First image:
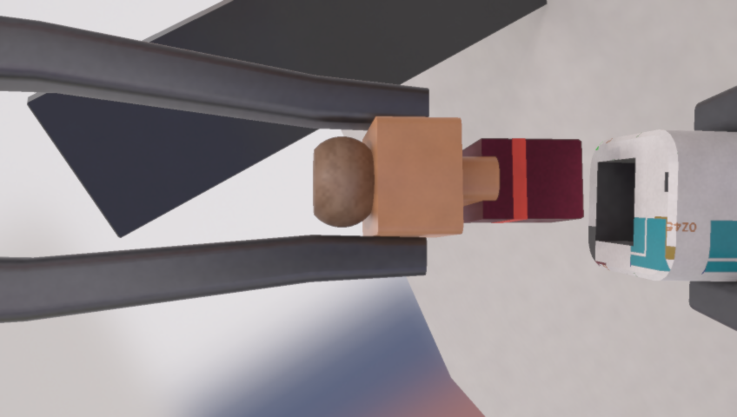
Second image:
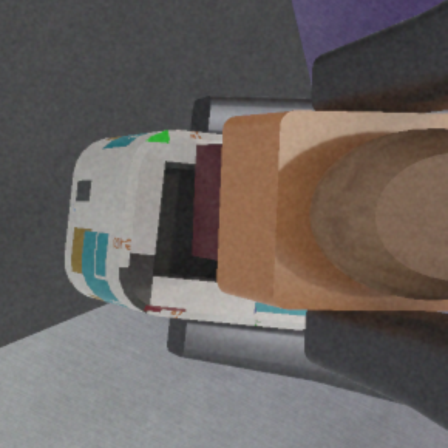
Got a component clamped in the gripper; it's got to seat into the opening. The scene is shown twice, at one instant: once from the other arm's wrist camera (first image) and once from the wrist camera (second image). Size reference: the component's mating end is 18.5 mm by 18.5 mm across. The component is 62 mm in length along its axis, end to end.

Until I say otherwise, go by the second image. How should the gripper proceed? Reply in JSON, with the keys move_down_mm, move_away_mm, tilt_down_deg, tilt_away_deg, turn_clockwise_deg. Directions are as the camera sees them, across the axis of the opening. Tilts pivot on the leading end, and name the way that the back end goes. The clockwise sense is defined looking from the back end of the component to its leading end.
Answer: {"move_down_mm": 4.3, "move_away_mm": -0.2, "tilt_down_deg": -1, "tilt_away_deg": 0, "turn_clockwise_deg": 5}
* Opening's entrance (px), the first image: (614, 201)
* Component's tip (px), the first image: (568, 183)
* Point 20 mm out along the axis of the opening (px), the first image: (535, 199)
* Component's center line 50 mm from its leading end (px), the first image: (364, 182)
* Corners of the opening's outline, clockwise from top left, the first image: (597, 161), (635, 157), (633, 246), (595, 240)
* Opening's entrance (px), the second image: (215, 224)
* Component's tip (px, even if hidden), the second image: (246, 200)
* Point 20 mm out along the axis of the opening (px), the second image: (263, 227)
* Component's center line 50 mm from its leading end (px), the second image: (408, 212)
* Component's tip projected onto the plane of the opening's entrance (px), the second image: (217, 200)
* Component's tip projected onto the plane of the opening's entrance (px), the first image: (614, 184)
